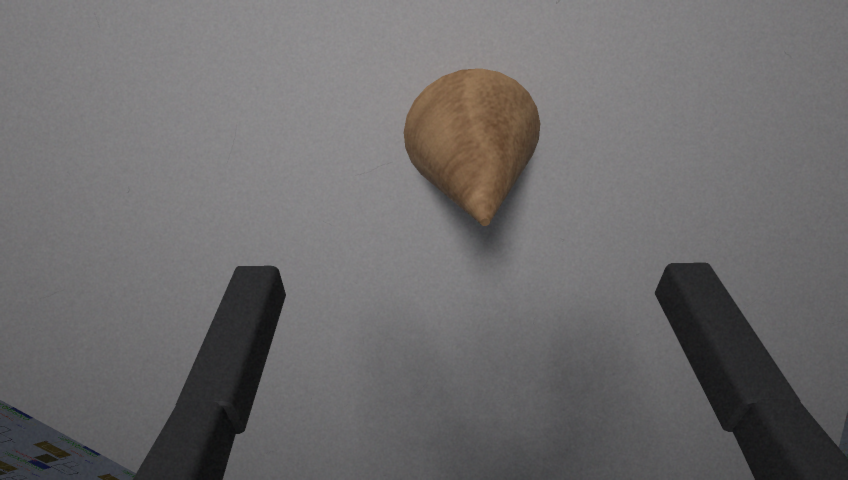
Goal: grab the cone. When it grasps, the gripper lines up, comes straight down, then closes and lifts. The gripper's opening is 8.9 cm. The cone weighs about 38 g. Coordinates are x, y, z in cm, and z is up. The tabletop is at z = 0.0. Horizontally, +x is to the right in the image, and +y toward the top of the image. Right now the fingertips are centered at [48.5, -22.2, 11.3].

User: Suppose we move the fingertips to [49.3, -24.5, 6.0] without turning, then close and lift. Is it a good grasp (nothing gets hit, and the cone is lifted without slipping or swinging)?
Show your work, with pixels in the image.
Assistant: Open fingertips: [350, 220] and [602, 218]
Their height above the table: 6.0 cm
Way in: clear.
The fingers overlap it by 0.3 cm from their tips.
Width at the pads: 0.5 cm
Once gripped, the pads press on it about 25° from head-on.
Weight: about 38 g
Center of mass: [474, 154], 0.0 cm horizontally from the middle of where it's gripped
The pads can hold that.
Answer: Yes.

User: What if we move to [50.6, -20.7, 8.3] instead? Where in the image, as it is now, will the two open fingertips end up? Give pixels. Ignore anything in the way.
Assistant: [374, 162] and [712, 159]

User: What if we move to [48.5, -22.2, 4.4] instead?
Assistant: [328, 140] and [584, 138]

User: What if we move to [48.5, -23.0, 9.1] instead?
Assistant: [306, 244] and [620, 242]

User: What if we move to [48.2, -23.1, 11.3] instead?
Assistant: [278, 308] and [635, 305]

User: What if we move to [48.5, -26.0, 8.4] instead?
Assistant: [324, 300] and [589, 299]

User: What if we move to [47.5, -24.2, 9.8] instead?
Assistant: [270, 293] and [579, 291]

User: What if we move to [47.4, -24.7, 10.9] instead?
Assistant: [261, 334] and [582, 332]
